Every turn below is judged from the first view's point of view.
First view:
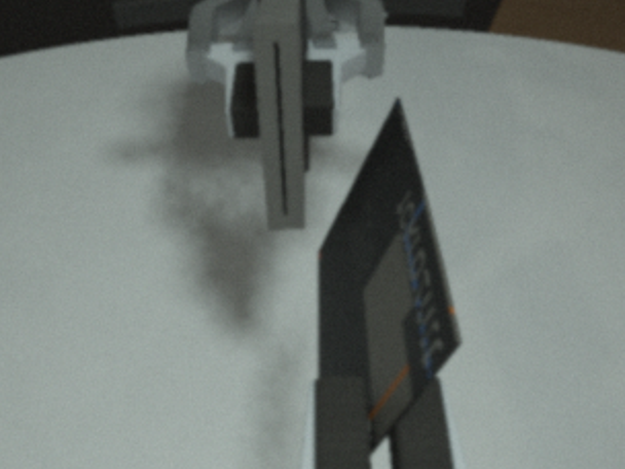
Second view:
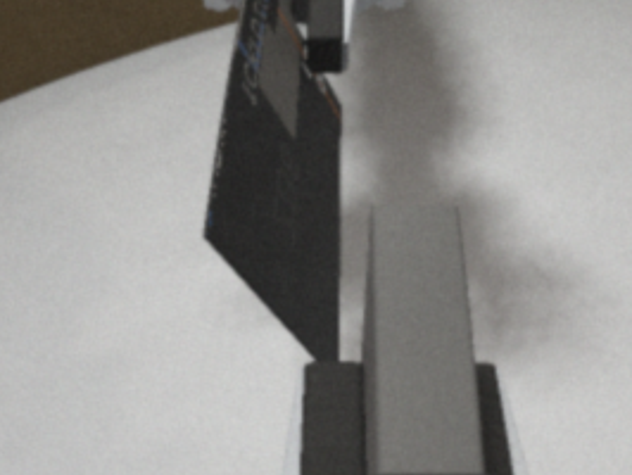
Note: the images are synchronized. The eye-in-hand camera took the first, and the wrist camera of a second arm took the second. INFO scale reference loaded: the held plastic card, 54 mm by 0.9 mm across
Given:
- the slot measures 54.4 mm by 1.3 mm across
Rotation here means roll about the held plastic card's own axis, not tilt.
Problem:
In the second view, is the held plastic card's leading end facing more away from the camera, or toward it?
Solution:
Toward

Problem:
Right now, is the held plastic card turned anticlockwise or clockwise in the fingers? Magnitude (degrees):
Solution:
Clockwise, 22 deg
